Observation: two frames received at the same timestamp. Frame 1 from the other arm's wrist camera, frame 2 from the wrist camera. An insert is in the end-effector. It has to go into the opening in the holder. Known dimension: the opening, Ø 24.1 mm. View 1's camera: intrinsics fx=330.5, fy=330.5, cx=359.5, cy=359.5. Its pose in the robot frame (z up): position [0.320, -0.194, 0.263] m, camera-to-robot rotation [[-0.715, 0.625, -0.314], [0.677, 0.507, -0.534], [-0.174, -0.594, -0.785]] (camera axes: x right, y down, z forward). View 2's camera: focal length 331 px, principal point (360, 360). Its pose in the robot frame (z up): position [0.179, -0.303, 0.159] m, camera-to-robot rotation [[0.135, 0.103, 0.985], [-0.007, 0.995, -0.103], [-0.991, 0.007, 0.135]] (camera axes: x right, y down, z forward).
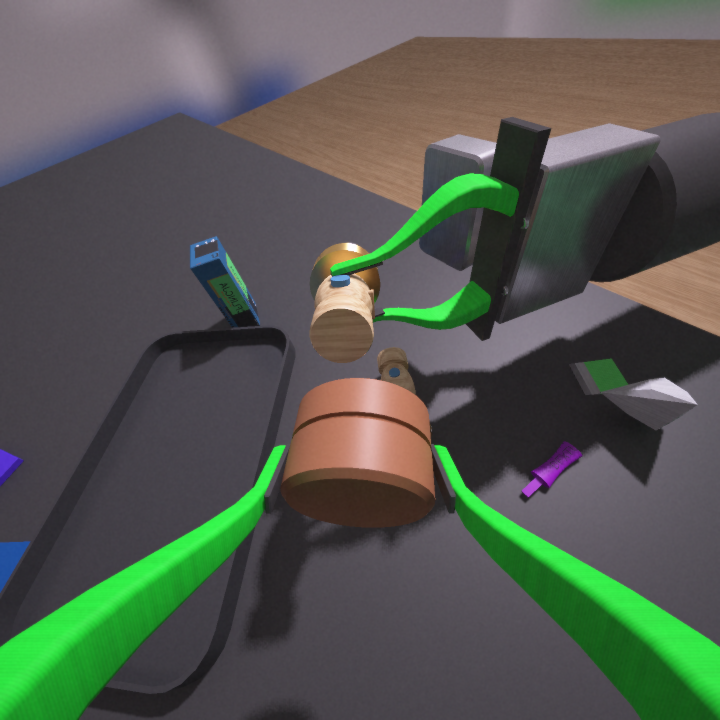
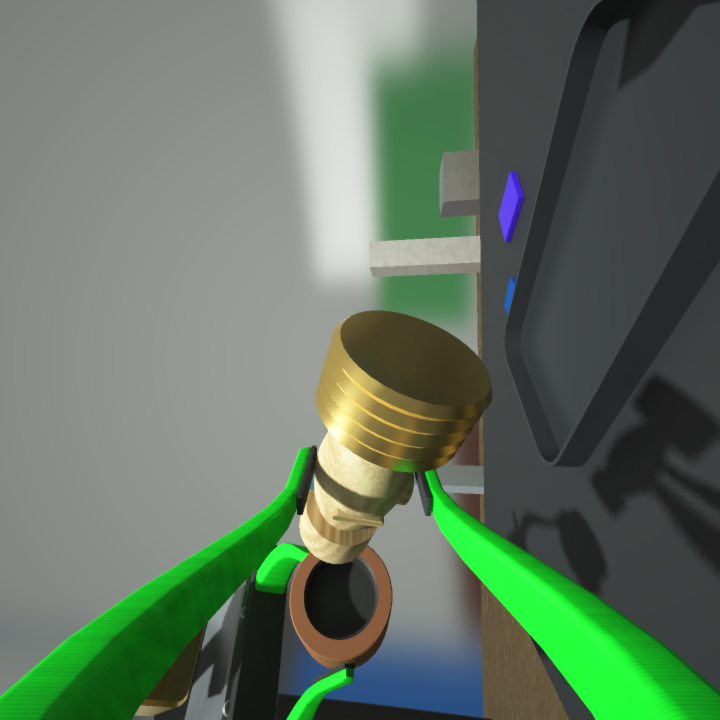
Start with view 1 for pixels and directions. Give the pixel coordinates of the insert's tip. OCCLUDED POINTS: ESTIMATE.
(341, 337)
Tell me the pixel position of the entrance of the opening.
(363, 417)
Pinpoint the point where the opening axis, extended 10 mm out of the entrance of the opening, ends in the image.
(365, 388)
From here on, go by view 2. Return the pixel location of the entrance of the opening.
(341, 591)
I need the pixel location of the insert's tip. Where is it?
(334, 526)
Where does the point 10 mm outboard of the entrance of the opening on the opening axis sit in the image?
(339, 582)
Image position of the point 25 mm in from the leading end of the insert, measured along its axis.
(356, 479)
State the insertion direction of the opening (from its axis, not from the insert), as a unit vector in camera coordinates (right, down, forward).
[0.01, 0.75, 0.66]
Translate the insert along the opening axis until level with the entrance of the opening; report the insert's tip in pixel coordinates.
(339, 561)
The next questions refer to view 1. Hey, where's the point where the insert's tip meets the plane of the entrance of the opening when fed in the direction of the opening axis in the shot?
(329, 414)
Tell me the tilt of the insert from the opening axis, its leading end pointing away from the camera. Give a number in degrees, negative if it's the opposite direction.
-17
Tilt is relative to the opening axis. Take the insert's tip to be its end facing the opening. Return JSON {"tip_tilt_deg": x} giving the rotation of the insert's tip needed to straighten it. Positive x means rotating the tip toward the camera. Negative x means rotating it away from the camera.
{"tip_tilt_deg": -17}
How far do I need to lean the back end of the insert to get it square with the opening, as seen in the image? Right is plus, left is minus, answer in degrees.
3°
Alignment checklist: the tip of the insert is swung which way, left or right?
right
